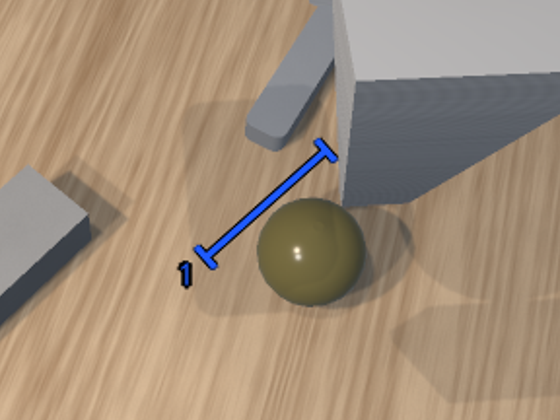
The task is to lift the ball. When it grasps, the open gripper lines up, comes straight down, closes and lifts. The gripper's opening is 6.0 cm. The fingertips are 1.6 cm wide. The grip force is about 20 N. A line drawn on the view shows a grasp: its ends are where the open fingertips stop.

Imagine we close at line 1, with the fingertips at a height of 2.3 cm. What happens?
A finger catches its edge, and pushes it aside.
